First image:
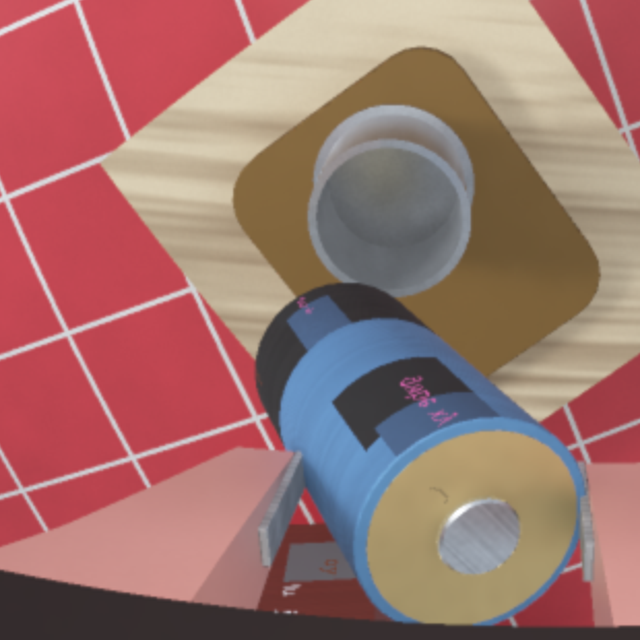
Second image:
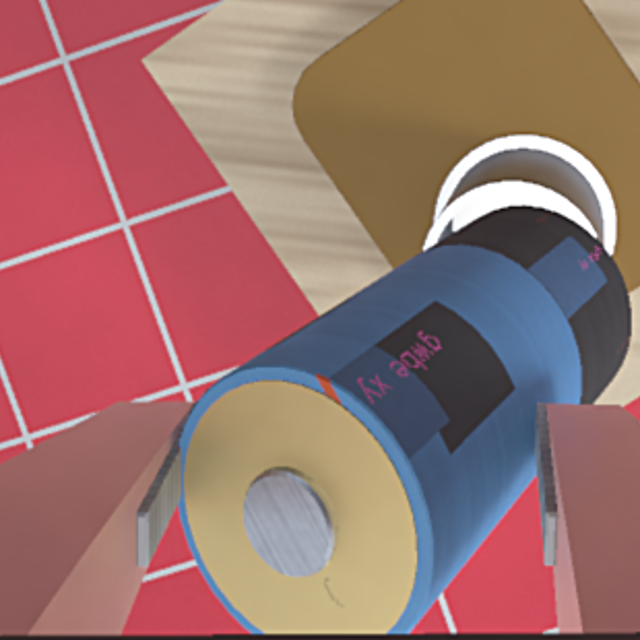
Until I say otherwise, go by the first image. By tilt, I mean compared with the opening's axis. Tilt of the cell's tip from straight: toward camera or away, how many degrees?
Away, 6°

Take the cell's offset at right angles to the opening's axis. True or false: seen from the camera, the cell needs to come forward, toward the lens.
True

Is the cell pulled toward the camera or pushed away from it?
pushed

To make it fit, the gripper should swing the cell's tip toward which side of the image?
Right

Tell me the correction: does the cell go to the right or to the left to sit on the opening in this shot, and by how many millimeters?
To the right, 4 millimeters

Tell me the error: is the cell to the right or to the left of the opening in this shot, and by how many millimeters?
To the left, 4 millimeters

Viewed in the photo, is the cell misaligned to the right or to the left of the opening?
Left
